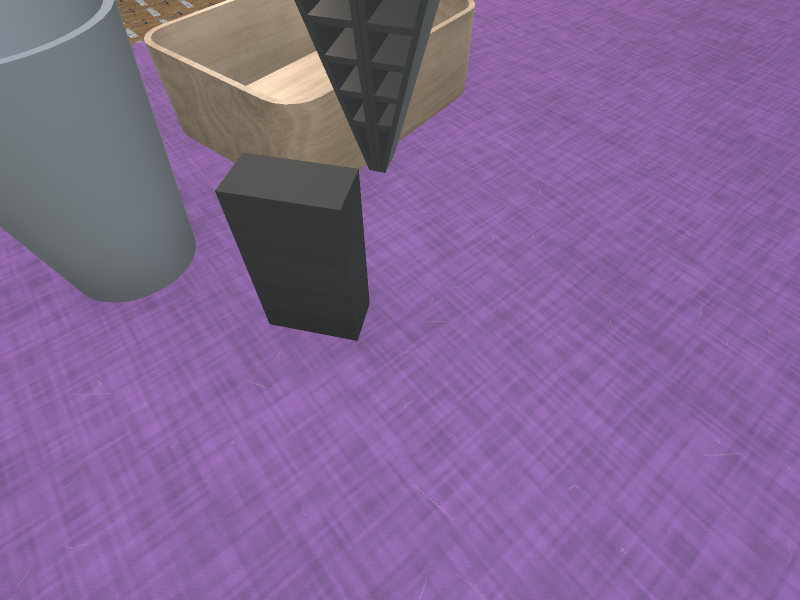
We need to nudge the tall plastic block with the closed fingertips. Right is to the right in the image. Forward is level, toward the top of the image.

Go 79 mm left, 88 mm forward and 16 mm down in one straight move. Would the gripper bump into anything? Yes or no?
No
